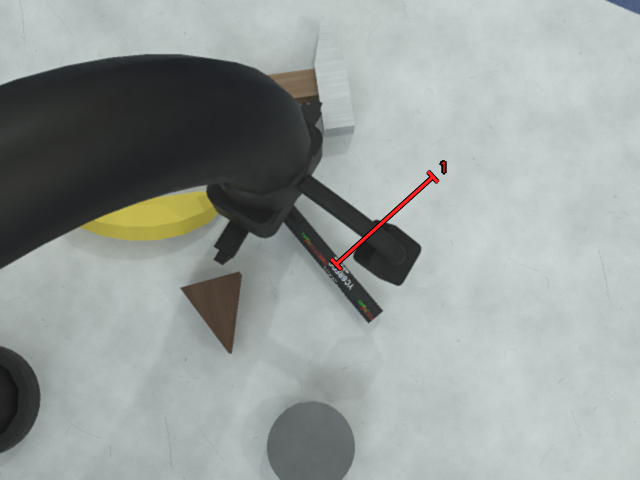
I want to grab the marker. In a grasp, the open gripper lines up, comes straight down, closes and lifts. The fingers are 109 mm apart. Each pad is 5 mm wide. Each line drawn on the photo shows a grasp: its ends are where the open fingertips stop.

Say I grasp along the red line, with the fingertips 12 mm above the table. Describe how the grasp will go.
A finger hits the marker on the way in.
